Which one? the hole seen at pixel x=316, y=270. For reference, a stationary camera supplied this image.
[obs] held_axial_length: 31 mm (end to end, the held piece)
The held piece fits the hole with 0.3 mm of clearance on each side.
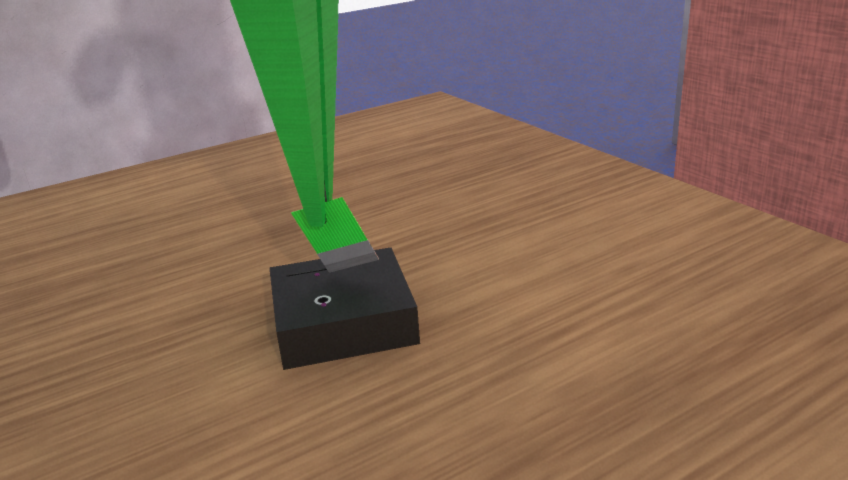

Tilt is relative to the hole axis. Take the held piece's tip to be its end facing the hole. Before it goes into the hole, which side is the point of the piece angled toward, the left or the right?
It's angled toward the right.
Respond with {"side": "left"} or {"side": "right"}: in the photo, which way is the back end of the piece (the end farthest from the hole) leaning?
{"side": "left"}
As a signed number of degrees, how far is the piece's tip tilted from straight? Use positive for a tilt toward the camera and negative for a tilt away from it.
-2°
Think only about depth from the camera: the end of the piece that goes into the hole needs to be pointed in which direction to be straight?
Toward the camera
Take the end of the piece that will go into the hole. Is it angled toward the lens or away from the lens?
Away from the lens
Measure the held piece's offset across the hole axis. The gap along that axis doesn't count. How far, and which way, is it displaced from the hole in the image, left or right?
15 mm right
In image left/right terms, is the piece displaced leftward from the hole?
No
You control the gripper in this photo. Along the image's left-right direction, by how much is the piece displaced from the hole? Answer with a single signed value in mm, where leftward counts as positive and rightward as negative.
-15 mm
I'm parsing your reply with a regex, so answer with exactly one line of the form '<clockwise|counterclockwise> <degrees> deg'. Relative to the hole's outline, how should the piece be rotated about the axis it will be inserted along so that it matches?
counterclockwise 26 deg
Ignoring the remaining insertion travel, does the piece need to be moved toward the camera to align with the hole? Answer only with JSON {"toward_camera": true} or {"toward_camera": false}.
{"toward_camera": false}
